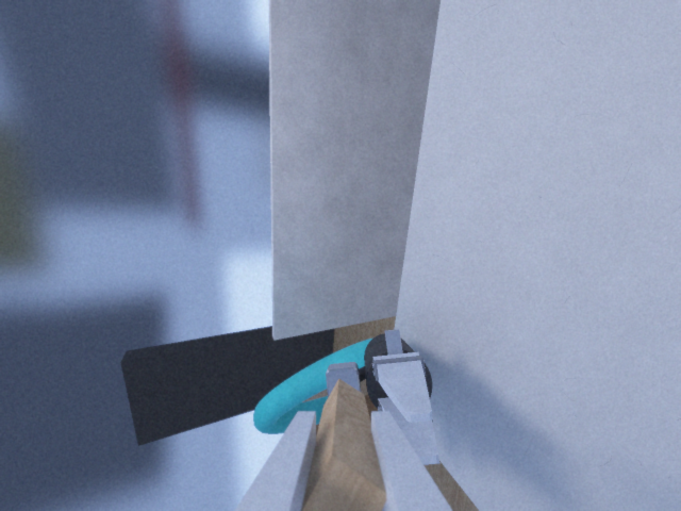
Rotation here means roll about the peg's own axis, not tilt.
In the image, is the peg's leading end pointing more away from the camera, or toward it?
away
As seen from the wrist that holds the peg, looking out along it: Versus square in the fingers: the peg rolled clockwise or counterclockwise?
clockwise
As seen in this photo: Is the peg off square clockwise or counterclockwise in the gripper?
clockwise
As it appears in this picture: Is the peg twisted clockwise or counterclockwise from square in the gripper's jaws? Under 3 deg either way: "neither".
clockwise
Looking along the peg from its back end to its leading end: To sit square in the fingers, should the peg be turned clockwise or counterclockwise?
counterclockwise
